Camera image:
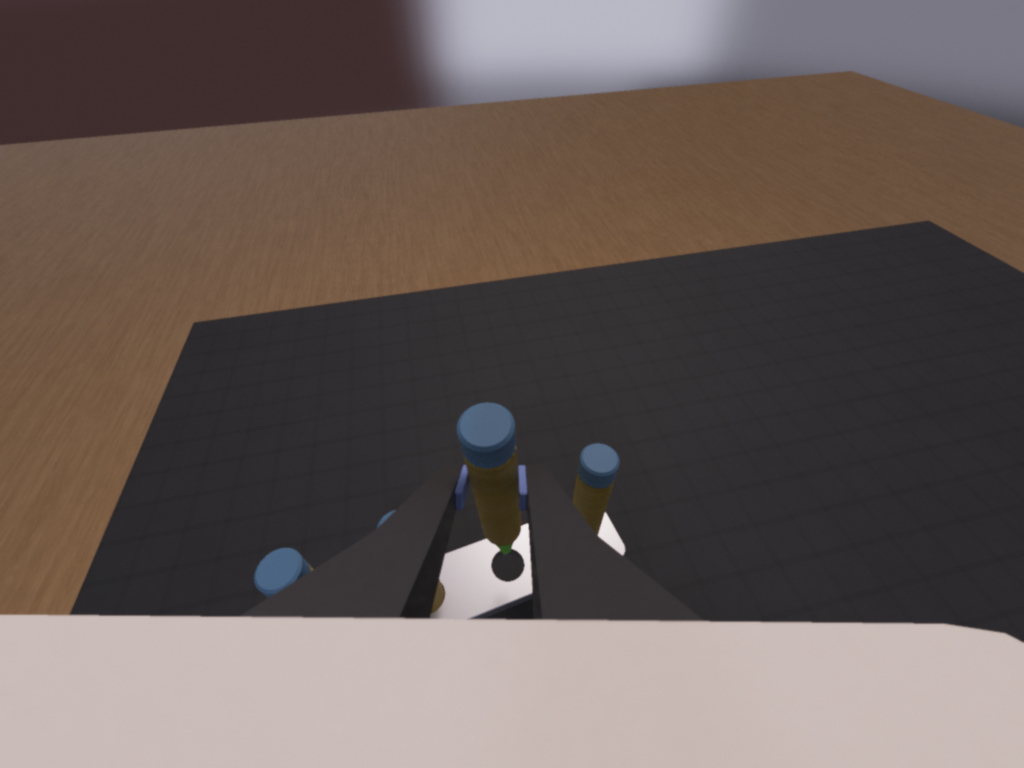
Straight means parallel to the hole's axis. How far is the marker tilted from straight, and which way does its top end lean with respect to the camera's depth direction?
5 degrees, top end toward the camera
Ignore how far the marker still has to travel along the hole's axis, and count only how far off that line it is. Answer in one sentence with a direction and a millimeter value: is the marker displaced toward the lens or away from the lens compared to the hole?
It is displaced 2.8 mm toward the lens.
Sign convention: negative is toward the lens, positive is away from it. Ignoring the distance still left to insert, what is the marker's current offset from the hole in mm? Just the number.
-2.8
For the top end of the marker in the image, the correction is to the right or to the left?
right
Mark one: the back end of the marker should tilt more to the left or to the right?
right
